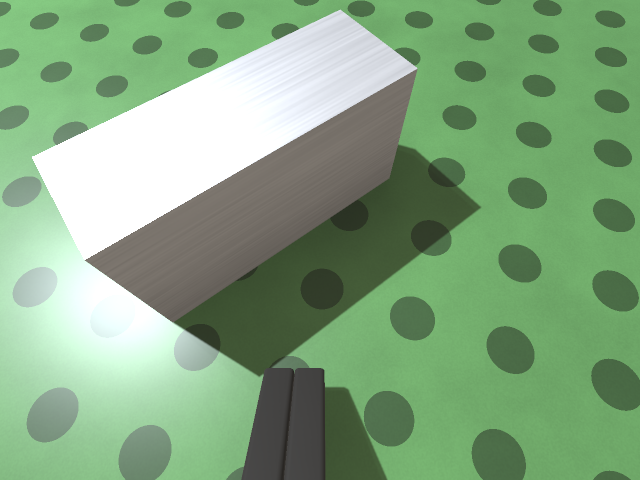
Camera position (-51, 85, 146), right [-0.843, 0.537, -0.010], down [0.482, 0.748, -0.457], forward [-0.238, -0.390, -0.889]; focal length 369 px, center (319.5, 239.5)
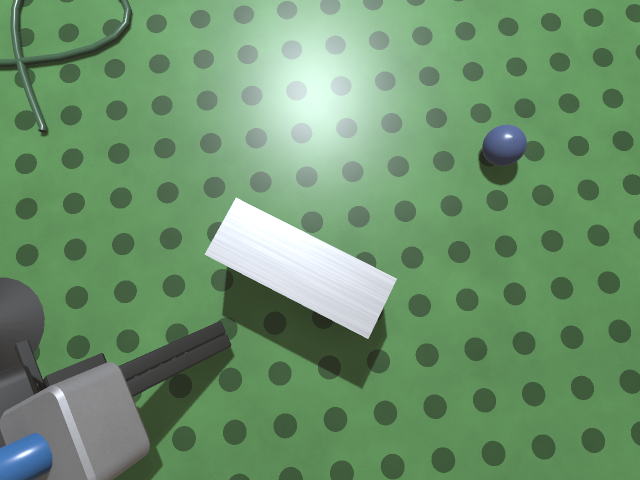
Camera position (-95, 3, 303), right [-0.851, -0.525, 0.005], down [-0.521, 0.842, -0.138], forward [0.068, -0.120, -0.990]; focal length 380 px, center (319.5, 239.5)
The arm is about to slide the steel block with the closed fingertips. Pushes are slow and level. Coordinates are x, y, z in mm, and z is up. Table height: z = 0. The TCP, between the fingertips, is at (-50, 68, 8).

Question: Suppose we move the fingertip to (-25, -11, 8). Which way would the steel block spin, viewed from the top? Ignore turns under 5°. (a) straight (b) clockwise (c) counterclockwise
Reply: b

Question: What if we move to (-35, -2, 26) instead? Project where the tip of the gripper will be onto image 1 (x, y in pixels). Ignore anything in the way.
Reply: (162, 232)
